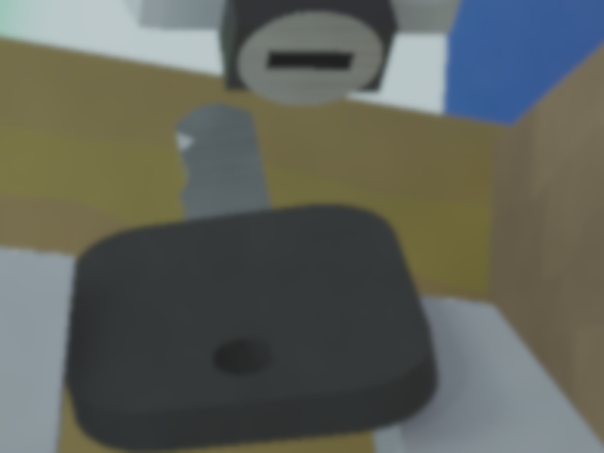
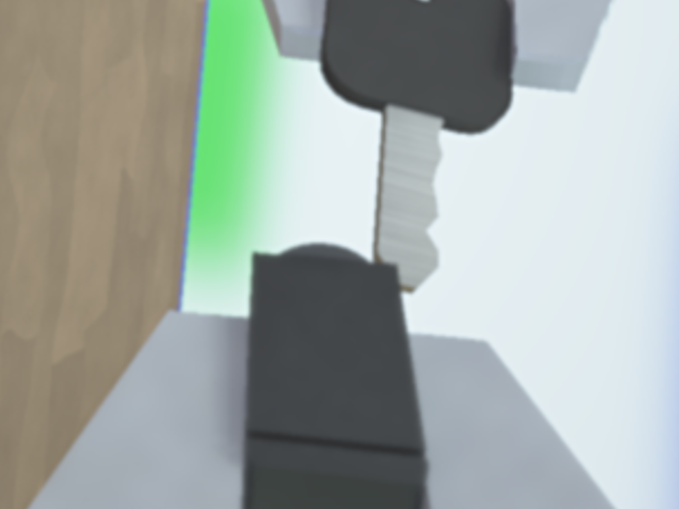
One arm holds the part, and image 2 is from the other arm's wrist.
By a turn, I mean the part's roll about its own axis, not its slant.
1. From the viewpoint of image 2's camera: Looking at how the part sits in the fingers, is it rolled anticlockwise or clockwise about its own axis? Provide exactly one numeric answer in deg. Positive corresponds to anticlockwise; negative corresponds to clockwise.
-14.7
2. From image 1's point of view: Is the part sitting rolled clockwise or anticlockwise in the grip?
Anticlockwise
